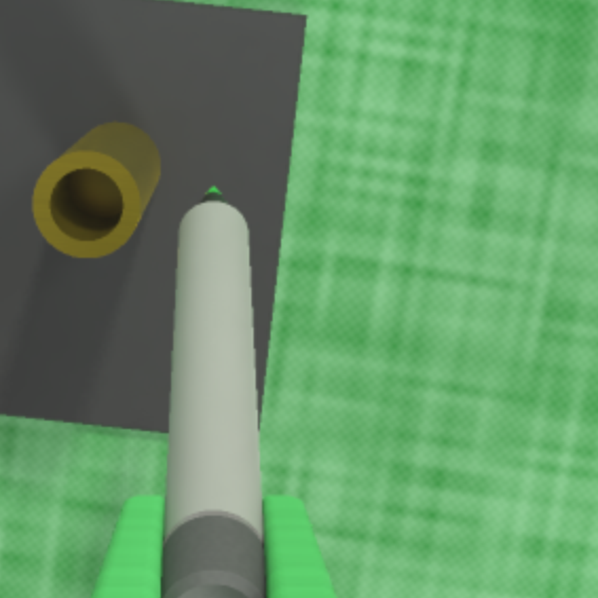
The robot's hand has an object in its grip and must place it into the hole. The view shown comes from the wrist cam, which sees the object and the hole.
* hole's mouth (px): (86, 204)
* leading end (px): (213, 190)
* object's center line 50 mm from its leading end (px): (213, 320)
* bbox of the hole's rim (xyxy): [49, 168, 123, 241]
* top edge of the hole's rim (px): (86, 168)
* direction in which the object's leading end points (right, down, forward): [0.00, -0.40, 0.92]
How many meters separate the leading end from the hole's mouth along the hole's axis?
Unclear when looking along the axis: about 0.000 to 0.022 m. A look from the side would help.
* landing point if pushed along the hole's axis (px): (213, 189)
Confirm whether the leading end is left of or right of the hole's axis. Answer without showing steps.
right
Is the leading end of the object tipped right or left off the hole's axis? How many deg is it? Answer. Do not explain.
left, 1°
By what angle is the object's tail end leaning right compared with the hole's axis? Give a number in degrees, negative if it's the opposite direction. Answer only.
1
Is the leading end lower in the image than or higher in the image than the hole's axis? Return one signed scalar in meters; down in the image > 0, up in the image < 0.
-0.003
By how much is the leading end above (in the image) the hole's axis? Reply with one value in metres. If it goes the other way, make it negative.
0.003
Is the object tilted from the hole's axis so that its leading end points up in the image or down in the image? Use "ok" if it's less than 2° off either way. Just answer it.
up
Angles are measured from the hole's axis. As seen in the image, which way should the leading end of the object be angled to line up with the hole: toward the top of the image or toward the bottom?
bottom
